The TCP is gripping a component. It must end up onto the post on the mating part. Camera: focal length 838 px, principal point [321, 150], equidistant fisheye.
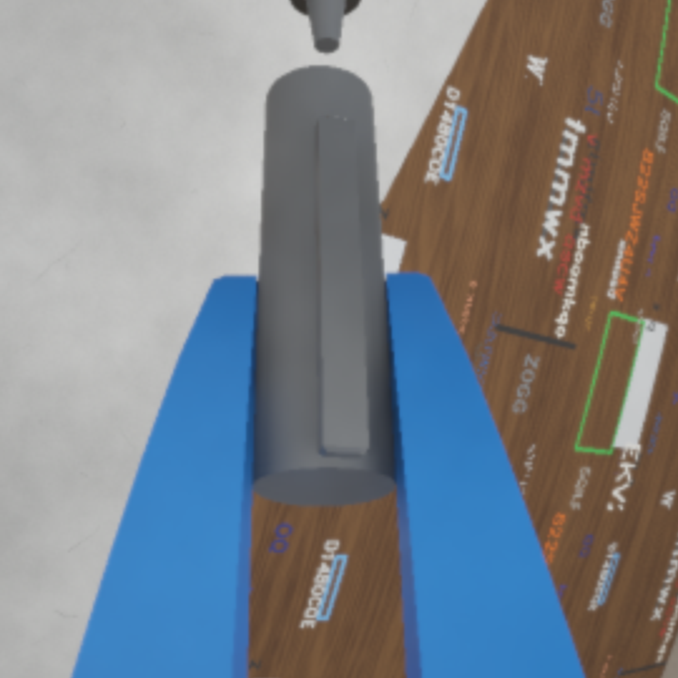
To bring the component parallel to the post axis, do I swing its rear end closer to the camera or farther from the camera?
Farther

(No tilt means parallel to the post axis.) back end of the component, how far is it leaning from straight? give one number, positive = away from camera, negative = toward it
-8°
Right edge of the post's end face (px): [339, 45]

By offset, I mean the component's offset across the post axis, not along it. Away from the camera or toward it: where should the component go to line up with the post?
Toward it

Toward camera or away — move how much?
4 mm toward the camera.
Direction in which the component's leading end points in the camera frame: [-0.01, -0.77, 0.63]
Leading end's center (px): [319, 101]
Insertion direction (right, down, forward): [-0.01, -0.86, 0.51]

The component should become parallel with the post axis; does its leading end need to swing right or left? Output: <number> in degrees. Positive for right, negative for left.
0
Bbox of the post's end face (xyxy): [314, 37, 339, 53]
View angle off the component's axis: 47 degrees
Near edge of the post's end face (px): [326, 37]
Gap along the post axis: 7 mm

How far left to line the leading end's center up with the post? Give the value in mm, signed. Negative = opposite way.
-1

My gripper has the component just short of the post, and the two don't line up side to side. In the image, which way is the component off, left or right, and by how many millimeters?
Left, 1 mm
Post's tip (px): [326, 45]
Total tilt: 8 degrees
